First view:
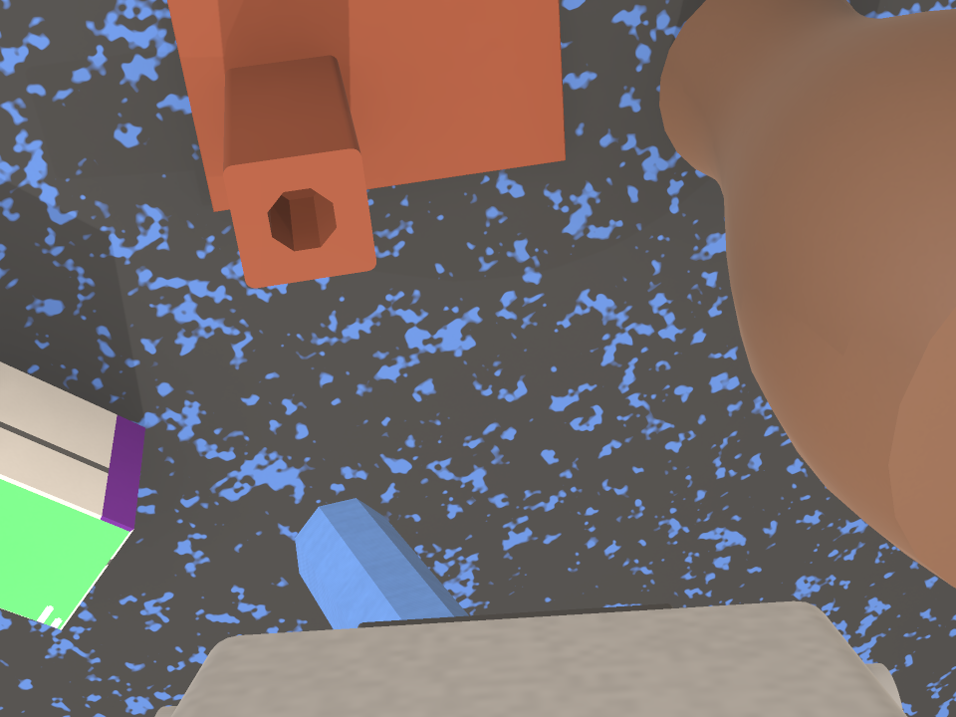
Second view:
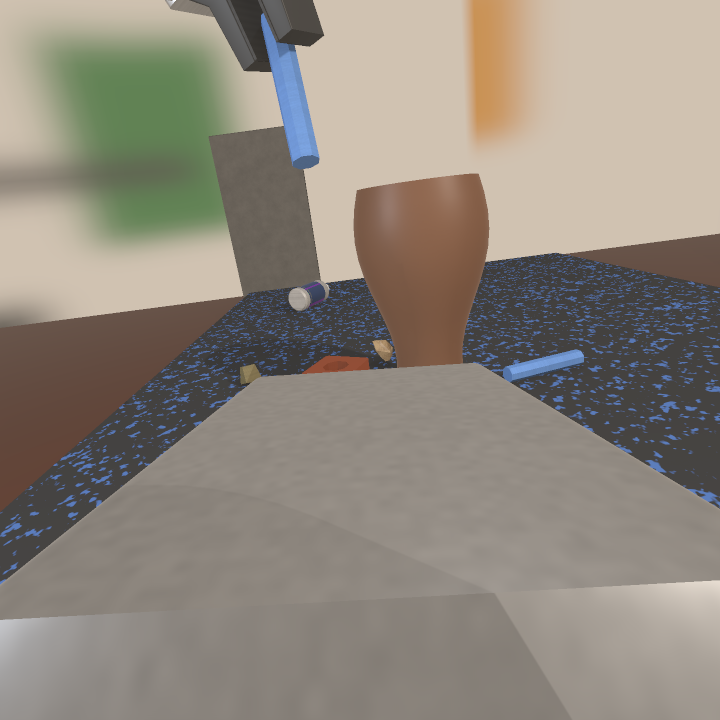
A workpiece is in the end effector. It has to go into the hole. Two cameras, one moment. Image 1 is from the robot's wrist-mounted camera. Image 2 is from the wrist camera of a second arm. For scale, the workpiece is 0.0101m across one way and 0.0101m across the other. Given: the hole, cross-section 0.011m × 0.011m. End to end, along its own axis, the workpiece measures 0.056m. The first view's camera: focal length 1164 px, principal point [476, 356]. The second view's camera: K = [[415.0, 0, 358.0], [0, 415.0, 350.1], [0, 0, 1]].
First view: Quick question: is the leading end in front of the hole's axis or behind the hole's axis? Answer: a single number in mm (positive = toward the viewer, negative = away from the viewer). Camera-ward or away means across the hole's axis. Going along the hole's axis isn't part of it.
-0.7

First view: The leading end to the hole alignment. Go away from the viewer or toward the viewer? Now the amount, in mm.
toward, 0.7 mm

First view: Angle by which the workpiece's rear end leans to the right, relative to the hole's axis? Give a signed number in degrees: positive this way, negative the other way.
13

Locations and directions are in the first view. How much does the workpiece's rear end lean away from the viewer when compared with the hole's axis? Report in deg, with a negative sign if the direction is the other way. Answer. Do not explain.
-14

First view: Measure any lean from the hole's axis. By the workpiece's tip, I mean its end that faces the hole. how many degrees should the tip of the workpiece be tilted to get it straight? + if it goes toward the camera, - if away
+14°
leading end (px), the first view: [342, 544]
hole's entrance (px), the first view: [302, 220]
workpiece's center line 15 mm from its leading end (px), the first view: [386, 605]
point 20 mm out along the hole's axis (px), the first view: [308, 274]
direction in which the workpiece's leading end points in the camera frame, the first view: [-0.39, -0.25, 0.89]
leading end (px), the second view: [306, 162]
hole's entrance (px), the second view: [335, 365]
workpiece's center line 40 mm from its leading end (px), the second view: [283, 59]
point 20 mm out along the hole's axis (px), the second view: [329, 322]
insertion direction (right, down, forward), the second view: [0.13, 0.94, 0.33]
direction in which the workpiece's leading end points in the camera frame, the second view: [0.22, 0.98, 0.00]
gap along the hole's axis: 83.0 mm
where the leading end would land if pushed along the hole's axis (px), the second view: [337, 365]
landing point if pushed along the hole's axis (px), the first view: [303, 224]

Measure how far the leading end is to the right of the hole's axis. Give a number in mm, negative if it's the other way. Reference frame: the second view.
0.7

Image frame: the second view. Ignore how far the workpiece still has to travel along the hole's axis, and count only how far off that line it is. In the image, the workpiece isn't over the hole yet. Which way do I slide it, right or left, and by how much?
Left, 0.7 mm
